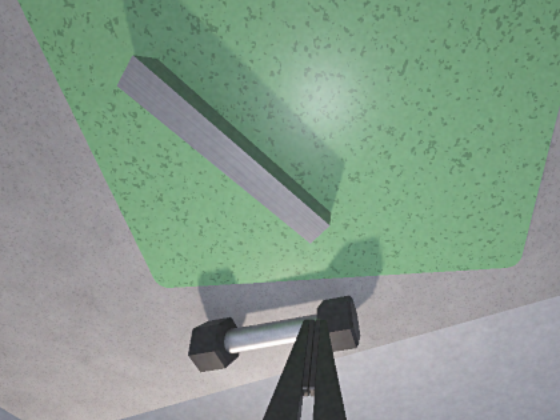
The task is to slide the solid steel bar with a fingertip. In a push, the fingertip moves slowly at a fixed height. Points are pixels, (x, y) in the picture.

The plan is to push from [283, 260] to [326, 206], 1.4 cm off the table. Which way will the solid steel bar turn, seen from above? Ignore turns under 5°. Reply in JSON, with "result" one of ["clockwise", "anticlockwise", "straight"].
{"result": "anticlockwise"}
